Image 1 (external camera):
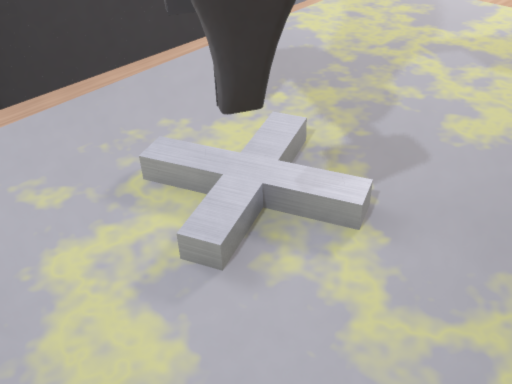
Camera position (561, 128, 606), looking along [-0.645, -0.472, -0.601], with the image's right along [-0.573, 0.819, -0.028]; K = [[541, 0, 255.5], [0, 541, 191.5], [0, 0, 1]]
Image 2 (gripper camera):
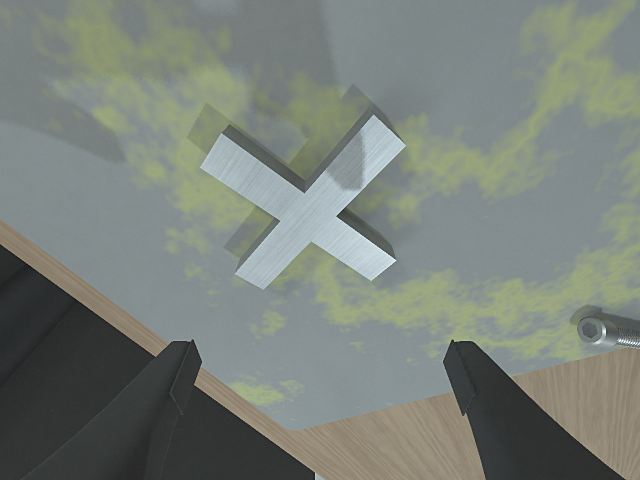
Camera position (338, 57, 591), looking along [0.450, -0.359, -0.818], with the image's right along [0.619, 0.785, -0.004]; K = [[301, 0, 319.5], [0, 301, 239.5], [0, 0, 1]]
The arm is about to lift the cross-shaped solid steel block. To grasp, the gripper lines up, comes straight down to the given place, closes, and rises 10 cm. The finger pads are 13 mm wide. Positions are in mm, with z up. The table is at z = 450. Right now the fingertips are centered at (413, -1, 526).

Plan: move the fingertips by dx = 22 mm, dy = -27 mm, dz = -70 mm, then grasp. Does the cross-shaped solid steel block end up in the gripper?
No

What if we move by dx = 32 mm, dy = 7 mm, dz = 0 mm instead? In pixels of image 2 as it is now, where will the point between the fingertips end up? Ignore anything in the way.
(385, 382)

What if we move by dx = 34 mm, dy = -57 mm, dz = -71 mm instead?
(285, 313)

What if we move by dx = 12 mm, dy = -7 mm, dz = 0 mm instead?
(327, 372)

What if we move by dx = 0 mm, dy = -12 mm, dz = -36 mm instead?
(301, 293)
